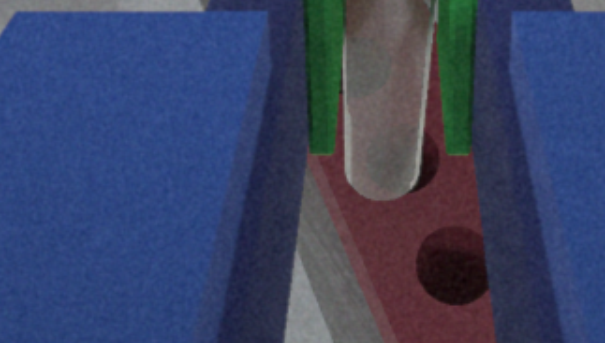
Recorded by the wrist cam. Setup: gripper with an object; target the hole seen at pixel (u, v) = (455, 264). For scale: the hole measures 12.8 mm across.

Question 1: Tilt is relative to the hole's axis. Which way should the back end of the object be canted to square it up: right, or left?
It should be canted left.

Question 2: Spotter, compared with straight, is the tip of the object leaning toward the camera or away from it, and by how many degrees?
Toward the camera, 3.1°

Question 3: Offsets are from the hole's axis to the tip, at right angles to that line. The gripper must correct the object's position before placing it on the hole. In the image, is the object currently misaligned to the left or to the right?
To the left

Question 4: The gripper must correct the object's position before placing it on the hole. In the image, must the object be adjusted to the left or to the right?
To the right

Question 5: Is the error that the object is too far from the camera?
Yes

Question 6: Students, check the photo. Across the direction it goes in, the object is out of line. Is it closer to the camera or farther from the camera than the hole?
Farther

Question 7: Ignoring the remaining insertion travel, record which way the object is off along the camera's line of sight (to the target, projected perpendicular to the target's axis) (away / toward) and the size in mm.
Away, 2.6 mm
